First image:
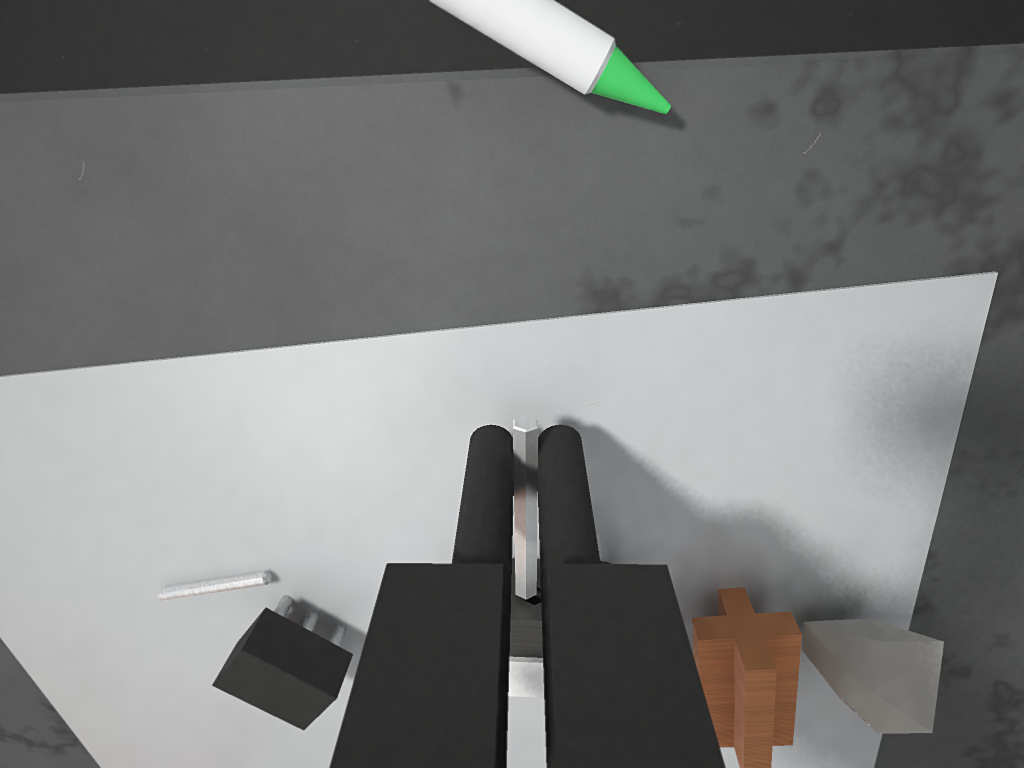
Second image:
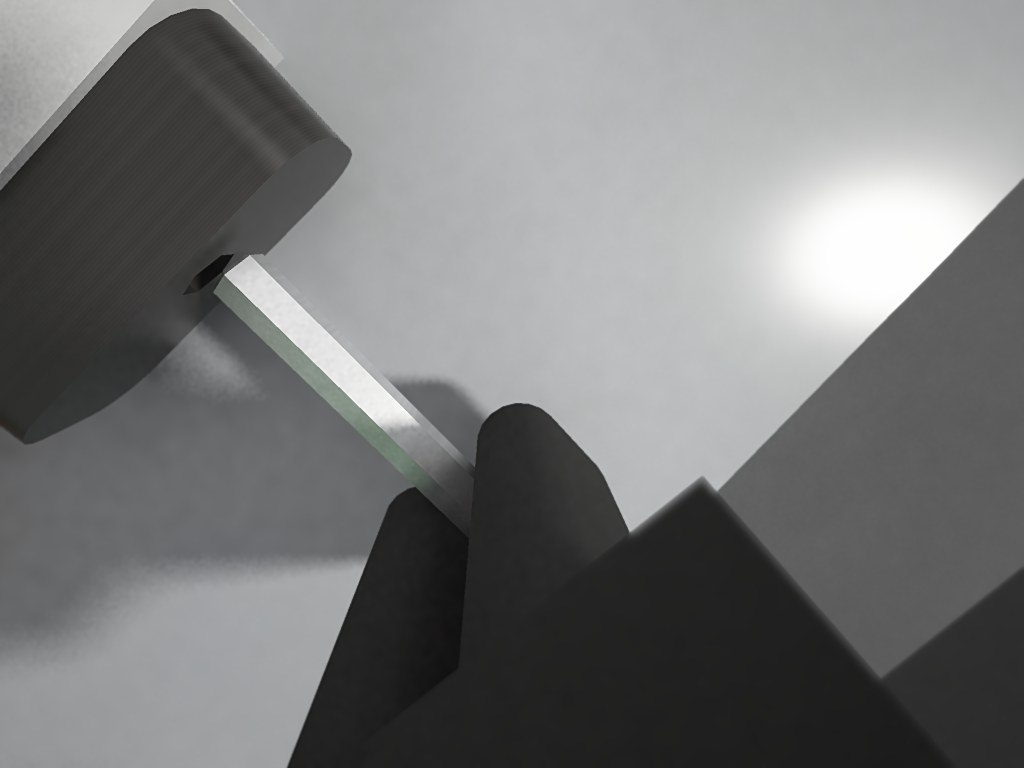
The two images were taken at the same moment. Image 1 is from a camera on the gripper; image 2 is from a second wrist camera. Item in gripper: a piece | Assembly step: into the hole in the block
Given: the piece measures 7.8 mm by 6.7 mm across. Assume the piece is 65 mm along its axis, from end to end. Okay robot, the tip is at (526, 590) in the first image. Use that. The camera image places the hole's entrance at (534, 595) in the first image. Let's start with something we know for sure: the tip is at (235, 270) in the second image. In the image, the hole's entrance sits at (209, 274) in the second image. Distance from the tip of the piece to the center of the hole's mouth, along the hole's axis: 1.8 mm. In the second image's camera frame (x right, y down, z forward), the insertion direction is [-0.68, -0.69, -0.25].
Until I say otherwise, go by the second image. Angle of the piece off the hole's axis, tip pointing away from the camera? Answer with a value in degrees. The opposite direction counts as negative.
+2
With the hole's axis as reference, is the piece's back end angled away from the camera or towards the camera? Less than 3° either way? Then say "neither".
neither
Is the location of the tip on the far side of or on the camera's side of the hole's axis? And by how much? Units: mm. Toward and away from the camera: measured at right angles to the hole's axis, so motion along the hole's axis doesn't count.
0.7 mm to the camera's side
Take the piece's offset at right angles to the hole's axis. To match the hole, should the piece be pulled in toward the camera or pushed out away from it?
Pushed out
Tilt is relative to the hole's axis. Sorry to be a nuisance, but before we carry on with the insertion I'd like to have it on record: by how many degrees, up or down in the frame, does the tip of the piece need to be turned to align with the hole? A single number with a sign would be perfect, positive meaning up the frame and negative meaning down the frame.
-2°
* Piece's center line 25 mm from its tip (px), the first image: (525, 533)
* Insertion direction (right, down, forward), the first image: [0.03, 0.89, 0.45]
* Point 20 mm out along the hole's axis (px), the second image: (329, 384)
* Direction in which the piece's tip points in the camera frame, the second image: [-0.67, -0.72, -0.21]
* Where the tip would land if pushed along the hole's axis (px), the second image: (223, 259)
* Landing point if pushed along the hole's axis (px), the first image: (526, 594)
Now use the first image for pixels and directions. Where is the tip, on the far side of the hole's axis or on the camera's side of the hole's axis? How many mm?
0.3 mm to the far side
